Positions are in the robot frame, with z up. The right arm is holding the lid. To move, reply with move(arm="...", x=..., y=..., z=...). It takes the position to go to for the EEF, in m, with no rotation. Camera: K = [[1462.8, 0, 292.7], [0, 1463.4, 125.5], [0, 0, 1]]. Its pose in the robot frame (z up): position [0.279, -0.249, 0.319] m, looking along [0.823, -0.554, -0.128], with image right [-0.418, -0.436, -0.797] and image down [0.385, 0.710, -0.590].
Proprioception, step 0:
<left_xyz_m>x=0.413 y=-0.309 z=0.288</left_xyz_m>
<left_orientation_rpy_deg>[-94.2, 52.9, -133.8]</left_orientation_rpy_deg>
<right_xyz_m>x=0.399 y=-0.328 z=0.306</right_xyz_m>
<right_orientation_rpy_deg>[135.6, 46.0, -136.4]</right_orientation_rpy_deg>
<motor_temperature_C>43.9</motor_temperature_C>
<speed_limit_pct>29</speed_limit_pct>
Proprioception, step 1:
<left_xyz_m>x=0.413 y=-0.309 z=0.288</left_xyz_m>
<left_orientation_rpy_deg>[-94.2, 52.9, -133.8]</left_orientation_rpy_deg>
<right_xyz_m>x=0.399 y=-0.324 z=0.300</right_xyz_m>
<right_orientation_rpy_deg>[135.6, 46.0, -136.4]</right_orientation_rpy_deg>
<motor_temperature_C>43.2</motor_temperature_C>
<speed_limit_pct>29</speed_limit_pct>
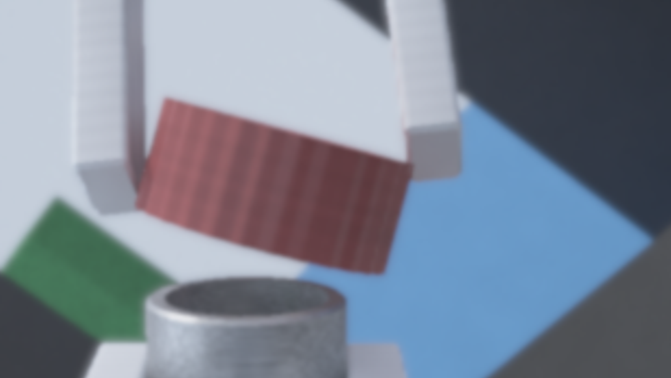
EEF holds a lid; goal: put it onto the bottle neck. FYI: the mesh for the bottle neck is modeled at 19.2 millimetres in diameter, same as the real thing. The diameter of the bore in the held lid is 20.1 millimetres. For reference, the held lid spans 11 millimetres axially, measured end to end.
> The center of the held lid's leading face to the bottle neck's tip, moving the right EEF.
move(arm="right", x=0.396, y=-0.317, z=0.299)
